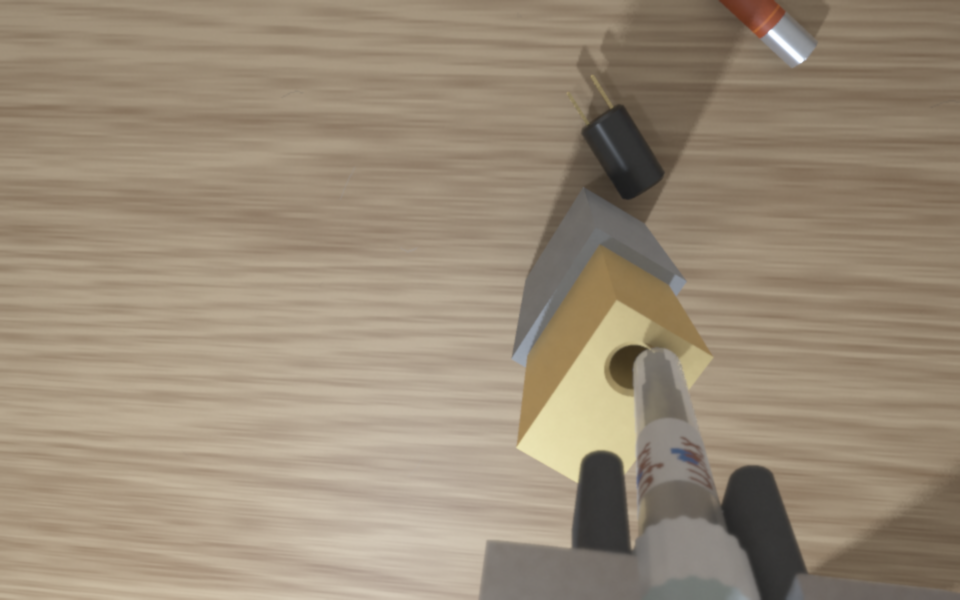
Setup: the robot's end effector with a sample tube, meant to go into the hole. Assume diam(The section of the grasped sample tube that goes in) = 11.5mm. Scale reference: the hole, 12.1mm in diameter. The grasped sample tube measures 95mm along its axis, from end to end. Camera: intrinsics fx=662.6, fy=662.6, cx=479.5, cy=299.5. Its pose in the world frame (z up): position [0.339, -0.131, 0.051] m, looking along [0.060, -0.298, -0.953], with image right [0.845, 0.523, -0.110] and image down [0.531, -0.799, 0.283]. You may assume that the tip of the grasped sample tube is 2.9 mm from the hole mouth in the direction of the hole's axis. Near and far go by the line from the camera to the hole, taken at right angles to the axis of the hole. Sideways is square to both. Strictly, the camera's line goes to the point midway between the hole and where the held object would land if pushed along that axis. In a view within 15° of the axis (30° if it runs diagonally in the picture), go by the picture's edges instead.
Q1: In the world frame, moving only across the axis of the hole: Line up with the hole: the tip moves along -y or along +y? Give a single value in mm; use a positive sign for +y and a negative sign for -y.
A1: -3.9
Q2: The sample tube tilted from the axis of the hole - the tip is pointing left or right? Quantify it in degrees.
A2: Right, 4 deg
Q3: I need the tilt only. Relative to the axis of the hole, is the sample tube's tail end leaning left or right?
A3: Left
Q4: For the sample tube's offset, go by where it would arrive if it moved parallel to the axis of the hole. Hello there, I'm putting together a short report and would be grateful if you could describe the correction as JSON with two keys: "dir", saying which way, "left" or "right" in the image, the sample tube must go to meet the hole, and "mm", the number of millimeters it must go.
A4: {"dir": "left", "mm": 5.2}
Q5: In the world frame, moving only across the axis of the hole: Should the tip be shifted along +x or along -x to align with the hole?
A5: -x
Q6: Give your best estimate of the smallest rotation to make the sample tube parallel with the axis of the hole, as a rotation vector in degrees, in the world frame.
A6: [1, 8, 0]
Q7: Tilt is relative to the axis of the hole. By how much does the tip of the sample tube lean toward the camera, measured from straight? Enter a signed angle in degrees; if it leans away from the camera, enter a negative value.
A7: -7°
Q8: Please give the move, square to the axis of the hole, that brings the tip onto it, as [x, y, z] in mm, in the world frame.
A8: [-3.6, -3.9, 0.0]
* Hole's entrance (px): [634, 369]
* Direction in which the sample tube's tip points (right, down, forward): [0.21, -0.20, 0.96]
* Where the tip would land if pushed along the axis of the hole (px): [655, 364]
